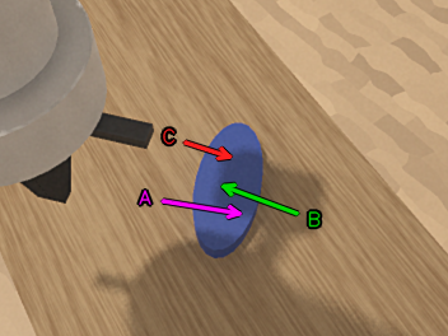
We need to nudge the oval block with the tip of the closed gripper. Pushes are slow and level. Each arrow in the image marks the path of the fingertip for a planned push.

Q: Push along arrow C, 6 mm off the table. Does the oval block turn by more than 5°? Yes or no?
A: Yes

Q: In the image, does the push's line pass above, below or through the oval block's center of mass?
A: Above it

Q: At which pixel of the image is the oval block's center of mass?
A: [228, 187]

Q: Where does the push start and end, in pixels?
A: From [185, 142] to [229, 156]
